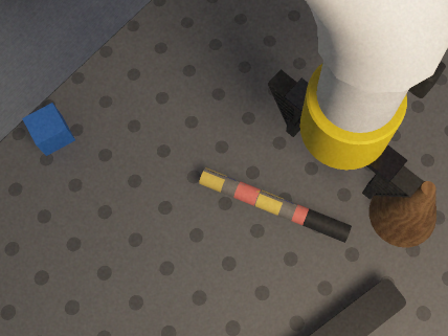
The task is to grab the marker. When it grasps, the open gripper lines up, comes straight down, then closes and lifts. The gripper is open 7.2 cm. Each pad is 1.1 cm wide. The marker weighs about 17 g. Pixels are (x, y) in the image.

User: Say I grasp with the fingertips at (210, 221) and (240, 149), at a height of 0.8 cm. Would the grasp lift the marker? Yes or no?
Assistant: Yes
